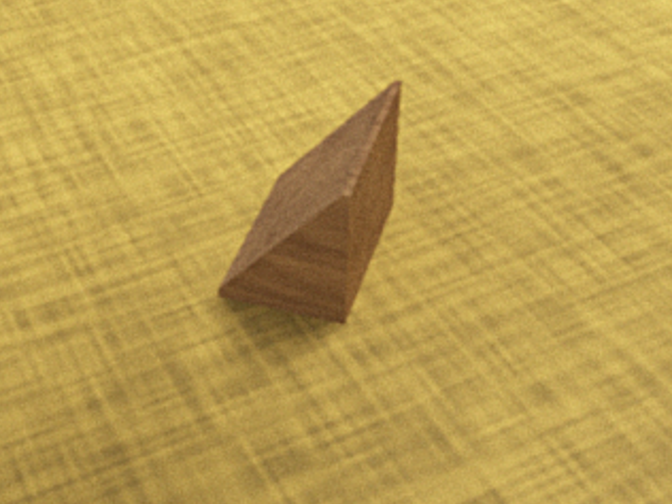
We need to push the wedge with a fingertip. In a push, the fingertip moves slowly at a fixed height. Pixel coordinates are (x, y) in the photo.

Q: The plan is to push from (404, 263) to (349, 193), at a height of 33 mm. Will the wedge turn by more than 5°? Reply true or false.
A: true
